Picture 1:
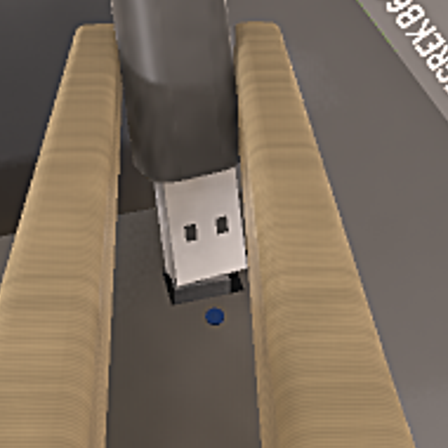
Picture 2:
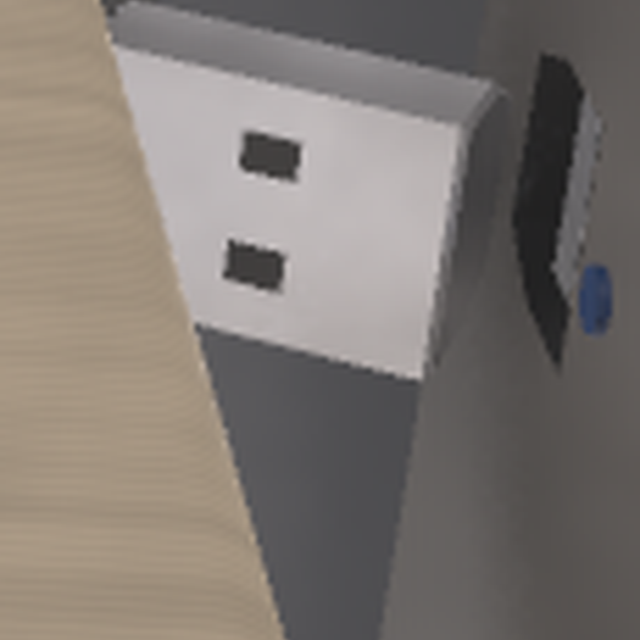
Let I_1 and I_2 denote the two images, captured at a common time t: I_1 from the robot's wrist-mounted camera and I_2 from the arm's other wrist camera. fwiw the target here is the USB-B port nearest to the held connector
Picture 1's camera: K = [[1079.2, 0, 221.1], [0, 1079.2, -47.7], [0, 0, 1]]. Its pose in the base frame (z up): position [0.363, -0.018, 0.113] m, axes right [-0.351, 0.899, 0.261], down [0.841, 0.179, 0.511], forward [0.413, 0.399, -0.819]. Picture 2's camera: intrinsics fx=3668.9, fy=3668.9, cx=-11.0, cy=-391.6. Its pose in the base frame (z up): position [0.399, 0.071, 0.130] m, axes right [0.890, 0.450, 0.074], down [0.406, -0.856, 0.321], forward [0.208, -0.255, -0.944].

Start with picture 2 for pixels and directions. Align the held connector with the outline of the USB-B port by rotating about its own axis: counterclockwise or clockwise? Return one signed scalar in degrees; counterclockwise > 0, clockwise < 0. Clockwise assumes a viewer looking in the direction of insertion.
-5
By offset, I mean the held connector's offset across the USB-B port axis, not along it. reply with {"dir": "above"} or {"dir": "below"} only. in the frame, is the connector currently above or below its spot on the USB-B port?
{"dir": "below"}
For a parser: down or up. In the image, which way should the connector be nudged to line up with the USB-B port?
up
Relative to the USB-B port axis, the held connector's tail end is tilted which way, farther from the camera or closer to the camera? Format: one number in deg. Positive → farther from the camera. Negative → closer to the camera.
23
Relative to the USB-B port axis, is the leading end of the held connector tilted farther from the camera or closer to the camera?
Closer
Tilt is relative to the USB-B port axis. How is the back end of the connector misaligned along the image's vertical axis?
Tilted up
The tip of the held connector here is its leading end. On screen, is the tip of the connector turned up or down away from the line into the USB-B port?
down
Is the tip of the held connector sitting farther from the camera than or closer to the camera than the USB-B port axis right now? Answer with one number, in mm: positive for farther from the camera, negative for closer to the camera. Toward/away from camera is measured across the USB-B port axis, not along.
-1.4
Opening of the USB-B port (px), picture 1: (199, 272)
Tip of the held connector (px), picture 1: (202, 266)
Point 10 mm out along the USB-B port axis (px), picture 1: (200, 208)
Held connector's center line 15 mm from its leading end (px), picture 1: (185, 136)
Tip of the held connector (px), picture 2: (476, 216)
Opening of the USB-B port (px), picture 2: (552, 193)
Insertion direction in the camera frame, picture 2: [0.99, 0.08, 0.11]
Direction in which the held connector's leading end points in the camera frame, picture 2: [0.93, 0.18, -0.31]
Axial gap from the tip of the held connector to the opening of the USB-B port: 2.7 mm
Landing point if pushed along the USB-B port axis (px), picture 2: (563, 221)
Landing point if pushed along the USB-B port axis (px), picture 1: (202, 283)
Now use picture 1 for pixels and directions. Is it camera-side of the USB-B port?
Yes.
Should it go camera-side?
No.
